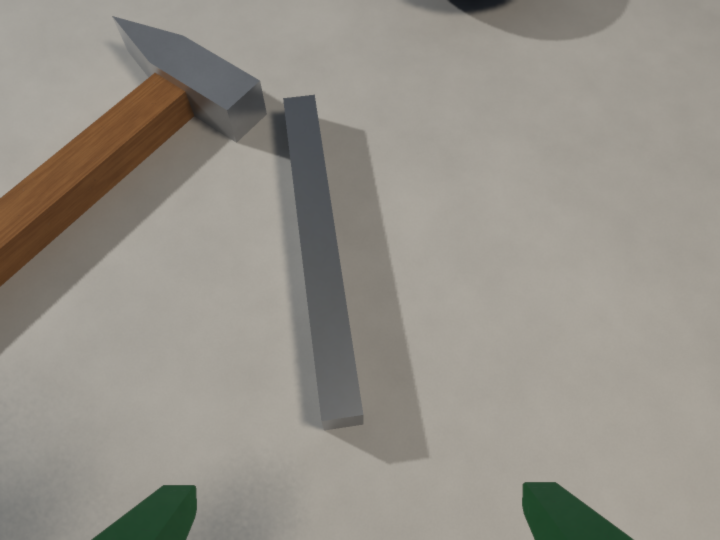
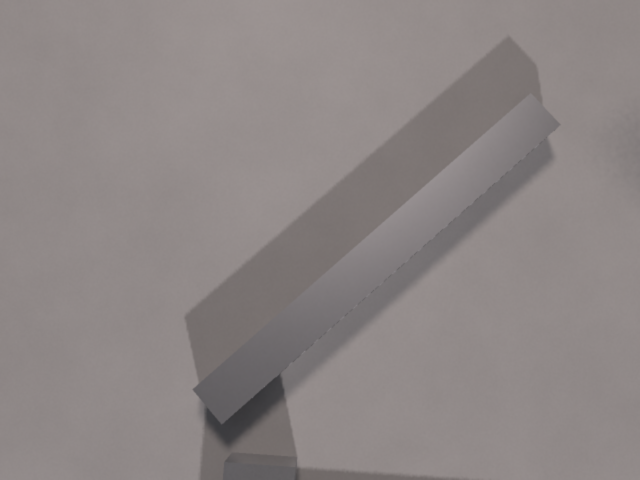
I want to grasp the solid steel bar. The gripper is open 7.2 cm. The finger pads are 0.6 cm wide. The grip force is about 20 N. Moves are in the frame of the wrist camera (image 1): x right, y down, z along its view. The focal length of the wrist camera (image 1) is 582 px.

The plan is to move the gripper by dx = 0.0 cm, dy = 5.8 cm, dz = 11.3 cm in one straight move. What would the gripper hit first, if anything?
Nothing

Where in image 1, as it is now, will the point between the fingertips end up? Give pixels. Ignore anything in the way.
(359, 529)
